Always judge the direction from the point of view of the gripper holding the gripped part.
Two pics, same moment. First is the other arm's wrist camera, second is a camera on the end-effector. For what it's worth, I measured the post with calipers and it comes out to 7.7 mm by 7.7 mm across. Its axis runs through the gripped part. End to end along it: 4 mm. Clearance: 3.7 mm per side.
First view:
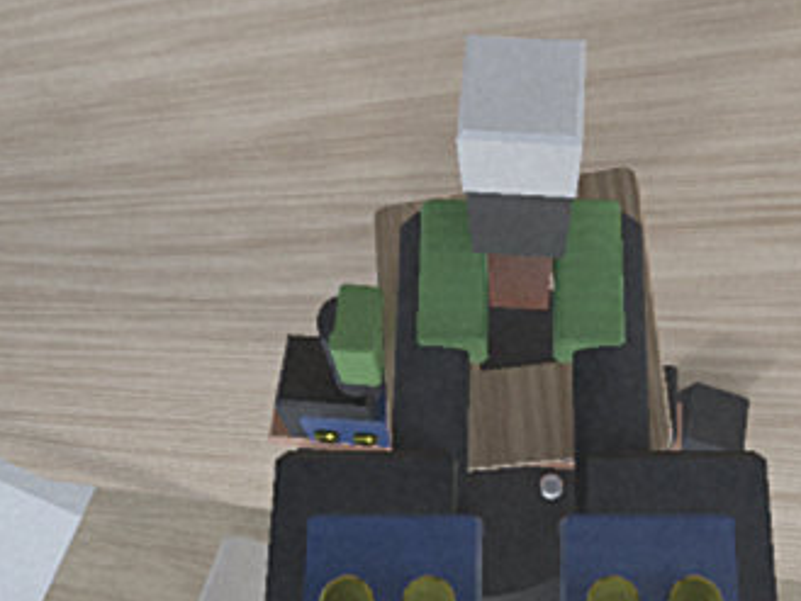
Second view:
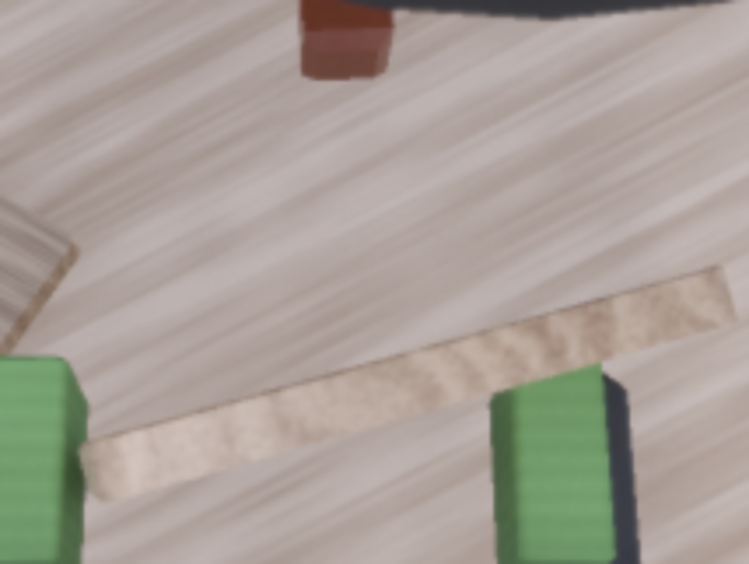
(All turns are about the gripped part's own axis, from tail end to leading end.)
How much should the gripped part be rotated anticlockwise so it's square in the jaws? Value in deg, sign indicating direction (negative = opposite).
+11
